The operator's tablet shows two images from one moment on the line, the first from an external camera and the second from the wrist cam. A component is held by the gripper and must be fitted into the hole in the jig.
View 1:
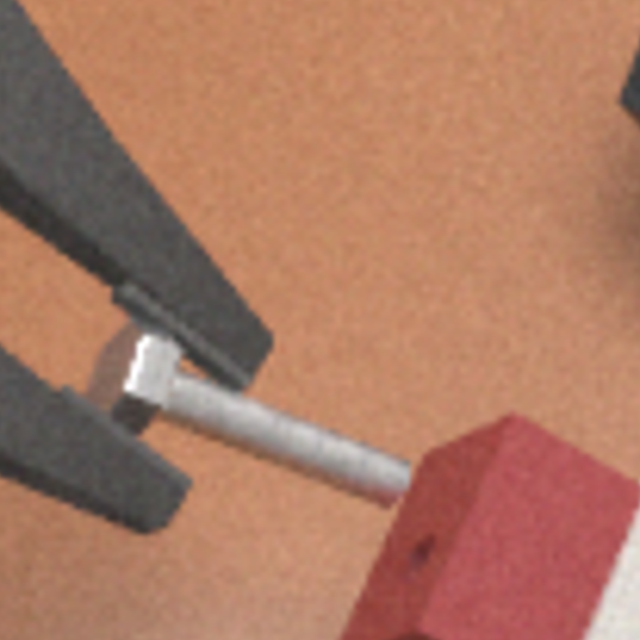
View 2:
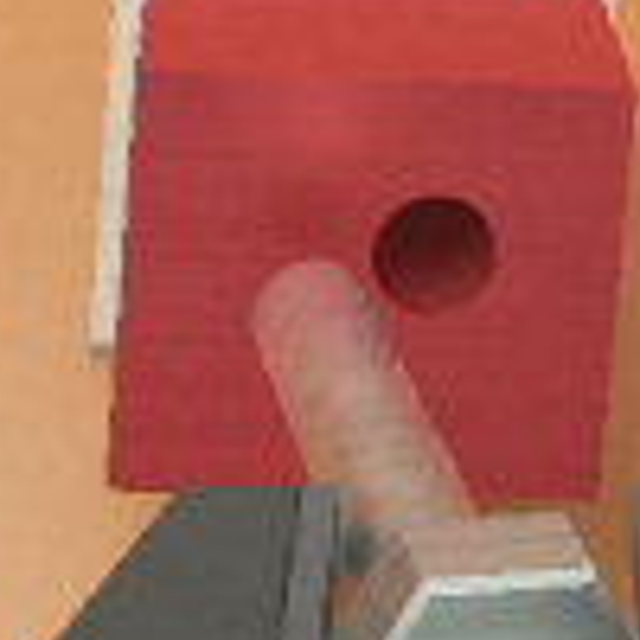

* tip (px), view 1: (396, 483)
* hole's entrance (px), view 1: (416, 560)
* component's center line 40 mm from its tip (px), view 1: (154, 388)
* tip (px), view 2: (309, 317)
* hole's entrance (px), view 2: (434, 255)
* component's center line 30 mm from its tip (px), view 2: (417, 552)
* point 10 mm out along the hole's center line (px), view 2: (445, 330)
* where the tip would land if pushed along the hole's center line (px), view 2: (307, 262)
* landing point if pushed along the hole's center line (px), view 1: (438, 507)
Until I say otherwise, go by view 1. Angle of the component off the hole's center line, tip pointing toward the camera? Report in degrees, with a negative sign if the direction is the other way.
-9
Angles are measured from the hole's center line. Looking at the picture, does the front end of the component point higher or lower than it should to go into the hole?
higher
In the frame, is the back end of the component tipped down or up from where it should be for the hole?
down
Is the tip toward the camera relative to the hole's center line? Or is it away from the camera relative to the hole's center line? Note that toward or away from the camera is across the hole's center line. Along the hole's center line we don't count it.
away
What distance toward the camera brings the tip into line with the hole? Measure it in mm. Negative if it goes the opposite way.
4
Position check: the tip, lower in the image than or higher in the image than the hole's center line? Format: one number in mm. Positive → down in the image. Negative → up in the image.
-8
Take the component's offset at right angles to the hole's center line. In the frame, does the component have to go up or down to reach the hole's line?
It has to go down in the frame.
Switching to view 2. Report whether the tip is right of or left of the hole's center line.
left
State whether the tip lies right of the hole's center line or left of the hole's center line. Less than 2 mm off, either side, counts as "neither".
left
